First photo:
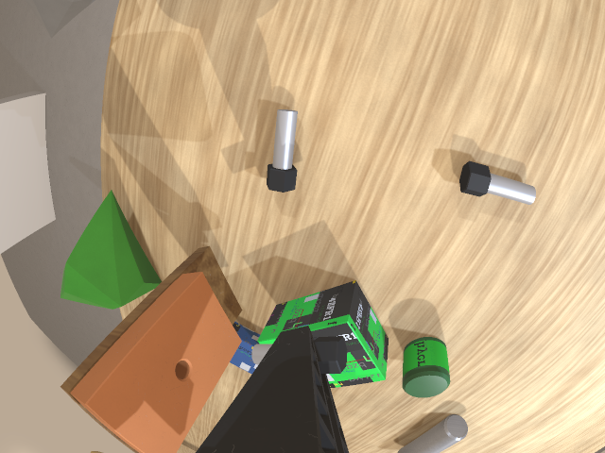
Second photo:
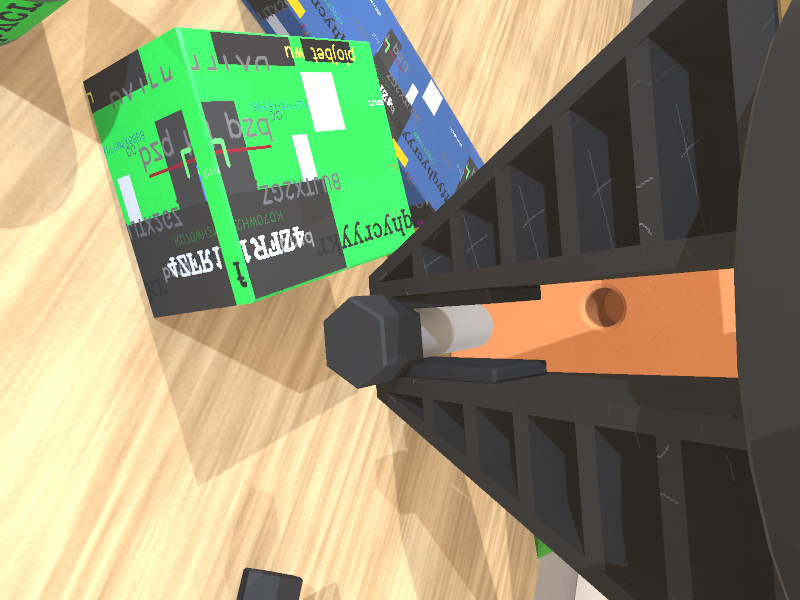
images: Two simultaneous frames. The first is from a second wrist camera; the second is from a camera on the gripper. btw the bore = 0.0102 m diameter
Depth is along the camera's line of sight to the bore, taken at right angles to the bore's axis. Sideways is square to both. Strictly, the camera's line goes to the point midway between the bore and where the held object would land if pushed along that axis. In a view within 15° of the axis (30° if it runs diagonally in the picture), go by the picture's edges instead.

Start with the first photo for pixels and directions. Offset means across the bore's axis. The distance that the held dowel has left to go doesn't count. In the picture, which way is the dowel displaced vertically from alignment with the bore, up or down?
Up
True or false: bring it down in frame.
True
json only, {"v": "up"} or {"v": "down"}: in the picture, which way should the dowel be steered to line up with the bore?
{"v": "down"}
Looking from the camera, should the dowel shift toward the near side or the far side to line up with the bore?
Near side
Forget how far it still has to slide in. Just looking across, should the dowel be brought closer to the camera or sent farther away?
closer
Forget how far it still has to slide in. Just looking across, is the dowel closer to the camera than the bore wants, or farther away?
farther away
